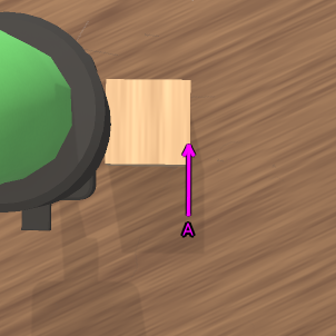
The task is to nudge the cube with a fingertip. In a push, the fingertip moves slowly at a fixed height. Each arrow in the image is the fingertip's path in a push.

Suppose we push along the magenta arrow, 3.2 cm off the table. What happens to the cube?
It slides, and turns counterclockwise by about 20° (seen from above).
